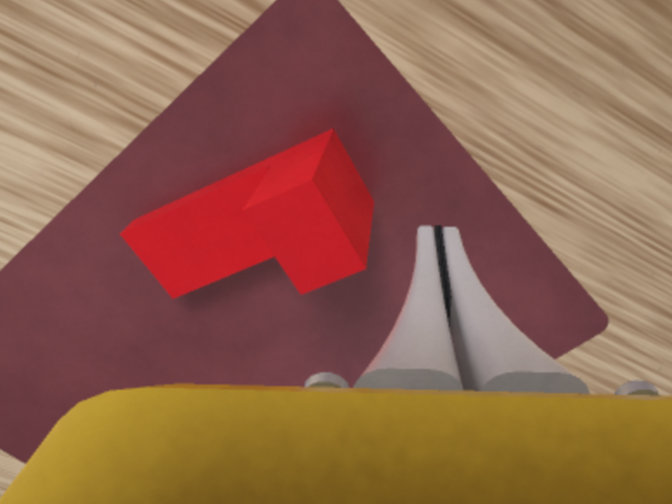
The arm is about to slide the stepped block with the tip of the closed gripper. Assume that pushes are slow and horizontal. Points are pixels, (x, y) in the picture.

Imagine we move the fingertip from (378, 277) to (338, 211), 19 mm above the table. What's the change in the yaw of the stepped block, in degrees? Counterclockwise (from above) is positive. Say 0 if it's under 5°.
18
